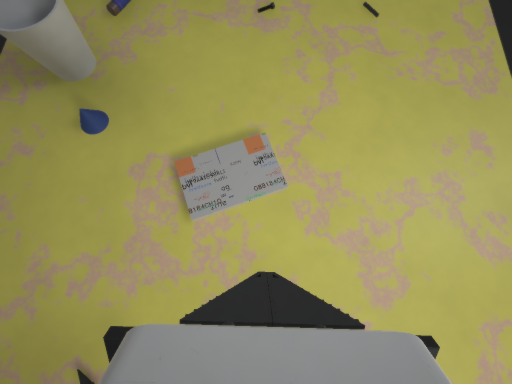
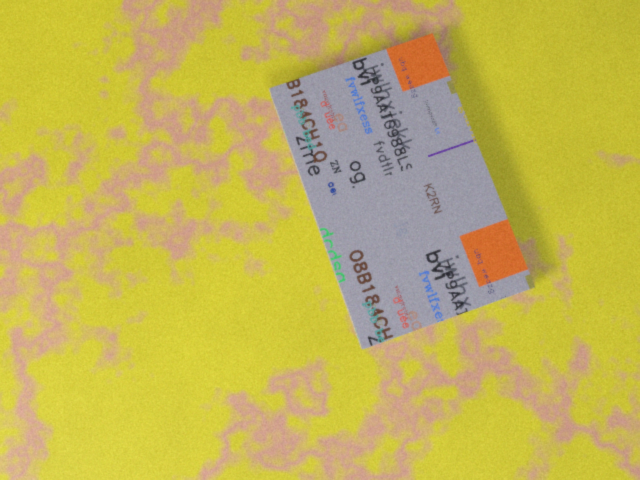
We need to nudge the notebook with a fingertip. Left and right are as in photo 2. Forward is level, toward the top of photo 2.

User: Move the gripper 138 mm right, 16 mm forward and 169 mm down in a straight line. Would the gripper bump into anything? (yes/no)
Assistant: yes
